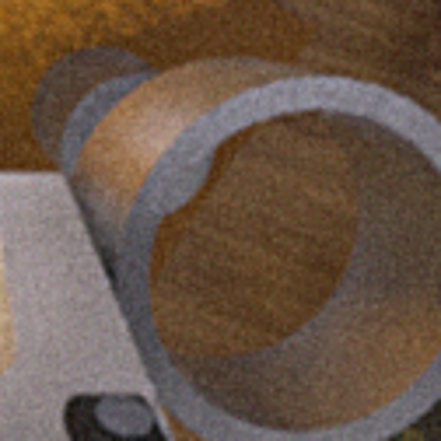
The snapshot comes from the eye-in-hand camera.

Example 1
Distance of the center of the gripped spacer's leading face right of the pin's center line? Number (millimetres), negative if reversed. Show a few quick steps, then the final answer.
Leading end at (224, 222), pin at (137, 148)
Gap along the axis ≈ 29.5 mm
Pushed straight on, it lands at (150, 153)
Its miss has a component of 13.6 px right
Scale that way ≈ 6.46 px/mm
Offset = 13.6 / 6.46 = 2.1 mm
Answer: 2.1
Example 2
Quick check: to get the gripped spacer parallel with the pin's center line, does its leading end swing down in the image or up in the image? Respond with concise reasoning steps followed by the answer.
Leading end at (224, 222)
10 mm back along its center line: (265, 246)
If it were straight, that would be at (258, 253)
The difference has a component of 7.1 px up in the image
At about 8.27 px/mm, that's 7.1 / 8.27 = 0.9 mm
Its back end leans asin(0.9 / 10) = 5° that way, so its leading end points down in the image
Answer: up
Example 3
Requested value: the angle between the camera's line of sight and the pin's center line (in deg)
23
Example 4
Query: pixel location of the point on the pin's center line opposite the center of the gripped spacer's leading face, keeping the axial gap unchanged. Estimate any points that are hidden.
(208, 216)
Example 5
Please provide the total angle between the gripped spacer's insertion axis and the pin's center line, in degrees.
6
